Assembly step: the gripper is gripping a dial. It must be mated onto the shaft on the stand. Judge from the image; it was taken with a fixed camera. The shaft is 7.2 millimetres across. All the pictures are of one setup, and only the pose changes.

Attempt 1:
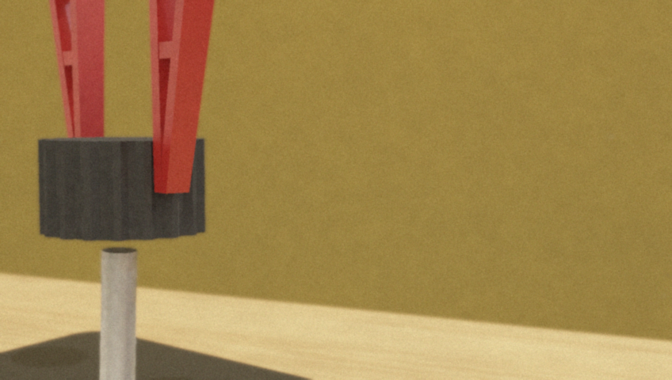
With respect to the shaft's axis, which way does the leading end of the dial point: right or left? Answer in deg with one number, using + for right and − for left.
2

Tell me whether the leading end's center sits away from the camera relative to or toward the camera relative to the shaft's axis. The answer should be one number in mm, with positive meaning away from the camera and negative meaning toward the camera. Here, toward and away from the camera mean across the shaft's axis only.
-1

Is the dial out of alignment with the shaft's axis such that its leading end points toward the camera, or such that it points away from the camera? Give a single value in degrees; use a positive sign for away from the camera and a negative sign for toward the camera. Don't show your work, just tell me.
-3
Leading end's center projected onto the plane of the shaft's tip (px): (123, 251)
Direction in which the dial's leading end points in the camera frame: [0.00, 1.00, 0.07]

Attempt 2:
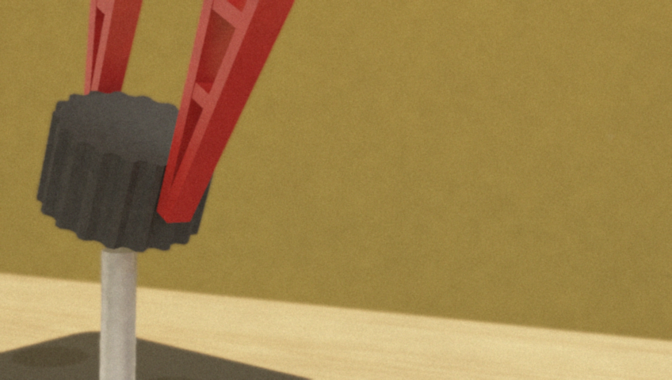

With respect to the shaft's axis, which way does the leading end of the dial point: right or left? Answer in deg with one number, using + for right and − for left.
-10

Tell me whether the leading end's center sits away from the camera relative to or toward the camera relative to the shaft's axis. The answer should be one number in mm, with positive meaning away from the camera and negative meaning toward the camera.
0

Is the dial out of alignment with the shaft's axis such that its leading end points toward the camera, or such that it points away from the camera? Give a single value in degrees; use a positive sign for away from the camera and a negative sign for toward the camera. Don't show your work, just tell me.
19
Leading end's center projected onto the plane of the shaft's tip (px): (118, 250)
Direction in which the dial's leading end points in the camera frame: [-0.27, 0.87, 0.40]

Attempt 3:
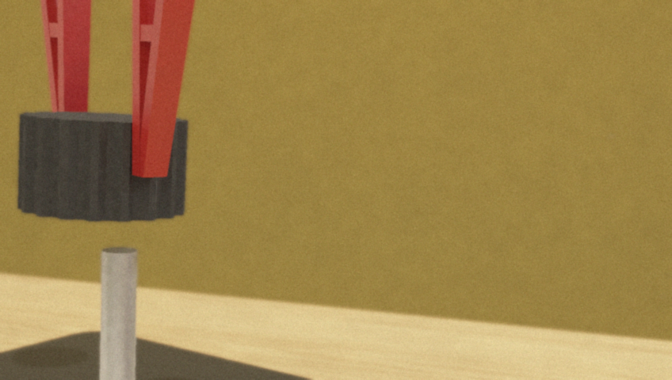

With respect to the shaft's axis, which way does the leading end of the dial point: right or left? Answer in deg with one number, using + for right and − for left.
-1

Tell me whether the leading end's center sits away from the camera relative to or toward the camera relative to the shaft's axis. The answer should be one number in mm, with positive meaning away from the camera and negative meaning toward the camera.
-1

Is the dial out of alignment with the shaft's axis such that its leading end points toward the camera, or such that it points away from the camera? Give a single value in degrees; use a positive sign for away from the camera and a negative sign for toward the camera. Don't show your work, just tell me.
-1
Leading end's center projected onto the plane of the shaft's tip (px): (101, 250)
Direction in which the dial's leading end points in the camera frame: [-0.05, 0.99, 0.11]
